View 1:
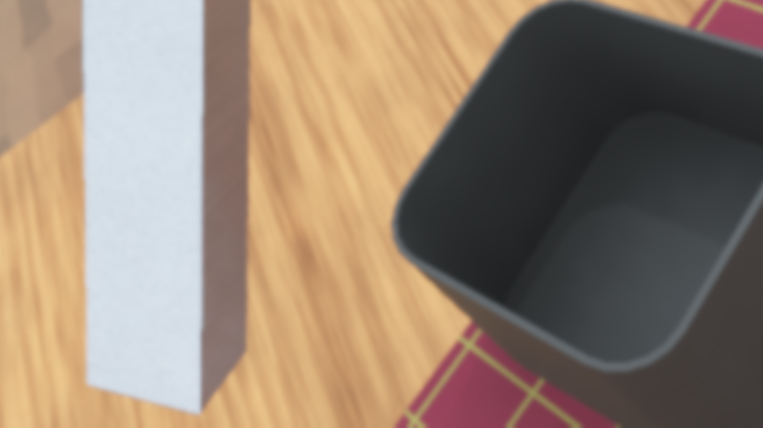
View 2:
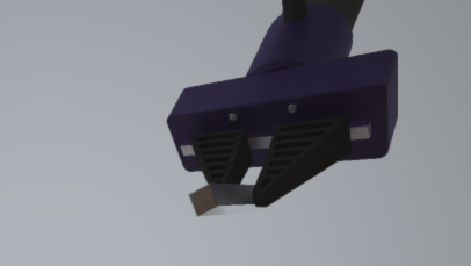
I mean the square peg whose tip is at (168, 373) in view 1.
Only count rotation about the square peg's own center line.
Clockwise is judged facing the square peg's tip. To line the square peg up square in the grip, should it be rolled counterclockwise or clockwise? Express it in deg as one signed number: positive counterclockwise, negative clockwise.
-25
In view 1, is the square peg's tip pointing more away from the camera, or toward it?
Away
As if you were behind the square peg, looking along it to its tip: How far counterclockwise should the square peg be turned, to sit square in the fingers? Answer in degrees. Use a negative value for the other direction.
25
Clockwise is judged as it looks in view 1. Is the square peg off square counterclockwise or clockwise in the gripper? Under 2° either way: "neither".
Clockwise
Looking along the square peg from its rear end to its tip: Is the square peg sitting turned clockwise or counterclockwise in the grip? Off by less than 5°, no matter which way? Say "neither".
Clockwise
